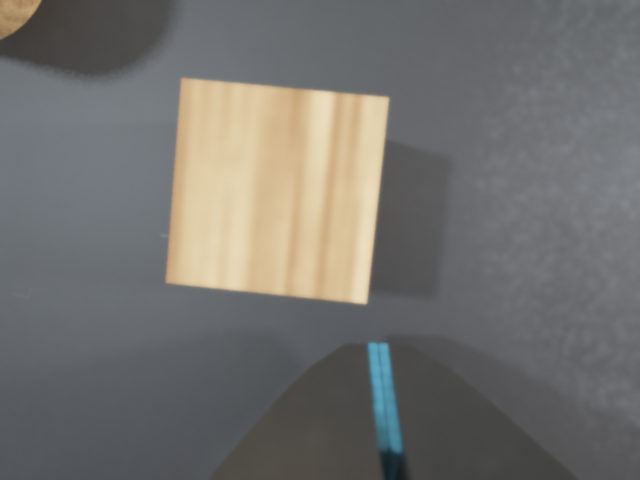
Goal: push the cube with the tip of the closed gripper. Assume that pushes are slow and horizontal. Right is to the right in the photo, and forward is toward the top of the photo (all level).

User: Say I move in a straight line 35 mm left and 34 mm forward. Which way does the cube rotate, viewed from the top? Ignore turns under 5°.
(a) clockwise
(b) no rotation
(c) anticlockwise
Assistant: a
